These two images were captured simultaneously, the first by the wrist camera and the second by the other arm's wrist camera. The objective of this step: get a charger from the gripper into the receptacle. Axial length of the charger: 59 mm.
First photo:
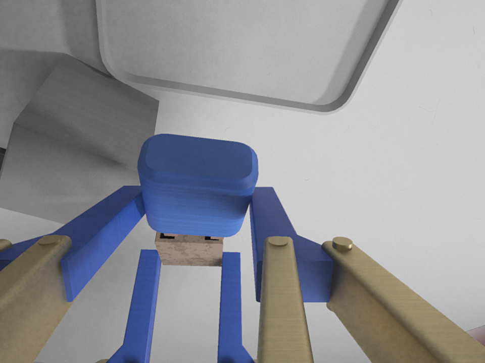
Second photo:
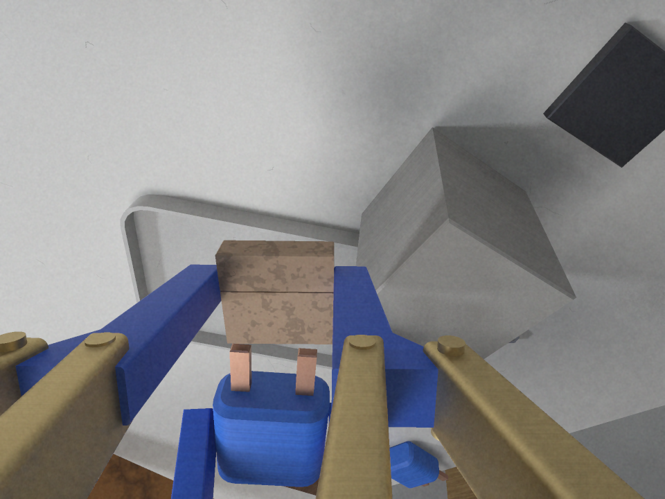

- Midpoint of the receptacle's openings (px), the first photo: (190, 235)
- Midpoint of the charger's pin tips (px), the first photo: (194, 234)
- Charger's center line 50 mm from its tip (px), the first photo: (199, 171)
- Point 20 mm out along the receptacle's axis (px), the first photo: (187, 216)
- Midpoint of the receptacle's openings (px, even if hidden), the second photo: (282, 335)
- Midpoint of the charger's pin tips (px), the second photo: (274, 349)
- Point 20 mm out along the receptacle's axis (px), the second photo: (284, 380)
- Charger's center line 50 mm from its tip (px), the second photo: (271, 447)
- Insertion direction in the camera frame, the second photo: [0.02, -0.89, -0.46]
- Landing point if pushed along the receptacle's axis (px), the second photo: (273, 338)
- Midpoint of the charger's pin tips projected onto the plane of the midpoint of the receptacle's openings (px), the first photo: (195, 238)
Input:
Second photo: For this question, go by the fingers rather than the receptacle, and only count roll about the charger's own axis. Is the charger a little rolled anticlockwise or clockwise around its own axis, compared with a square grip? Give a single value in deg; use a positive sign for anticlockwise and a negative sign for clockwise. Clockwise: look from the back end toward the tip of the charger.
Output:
0
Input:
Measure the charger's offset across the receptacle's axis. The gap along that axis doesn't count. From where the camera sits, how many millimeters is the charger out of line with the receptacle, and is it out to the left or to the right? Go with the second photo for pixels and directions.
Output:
2.9 mm, to the left
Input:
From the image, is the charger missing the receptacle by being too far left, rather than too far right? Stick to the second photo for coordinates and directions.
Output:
Yes
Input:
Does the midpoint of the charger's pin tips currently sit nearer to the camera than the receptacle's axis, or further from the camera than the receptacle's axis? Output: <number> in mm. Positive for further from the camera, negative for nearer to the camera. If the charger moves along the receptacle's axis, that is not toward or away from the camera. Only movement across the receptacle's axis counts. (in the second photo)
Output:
-1.2
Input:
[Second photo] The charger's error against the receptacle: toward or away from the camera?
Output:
Toward
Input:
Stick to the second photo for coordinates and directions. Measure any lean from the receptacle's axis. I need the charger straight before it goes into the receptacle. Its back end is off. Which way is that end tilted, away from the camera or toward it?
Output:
Away from the camera.
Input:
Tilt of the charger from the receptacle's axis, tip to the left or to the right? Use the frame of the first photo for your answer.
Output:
Left
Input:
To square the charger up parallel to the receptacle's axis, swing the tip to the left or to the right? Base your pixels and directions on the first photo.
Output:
Right
